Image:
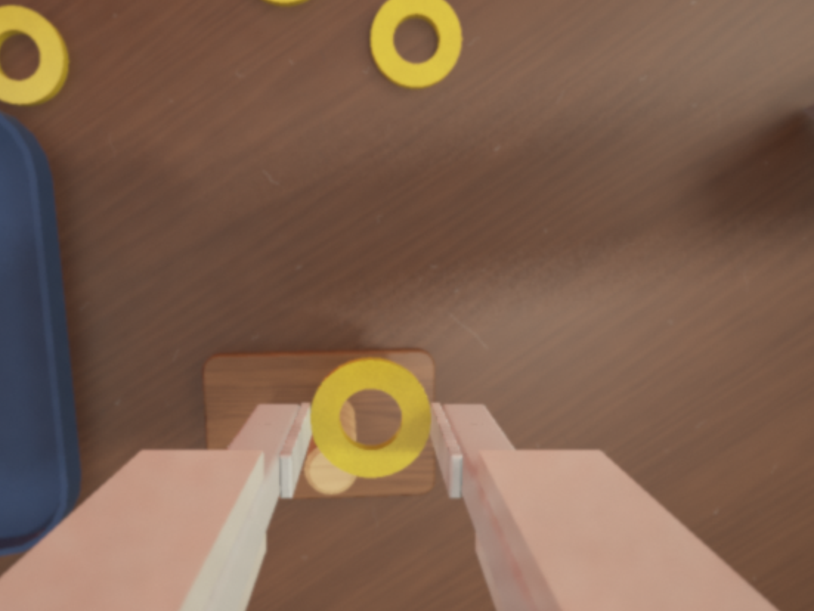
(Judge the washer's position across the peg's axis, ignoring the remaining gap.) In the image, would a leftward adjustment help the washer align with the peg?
Yes

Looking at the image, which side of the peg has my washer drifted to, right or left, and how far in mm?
Right, 11.4 mm

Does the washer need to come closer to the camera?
No.

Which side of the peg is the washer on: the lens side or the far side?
the lens side
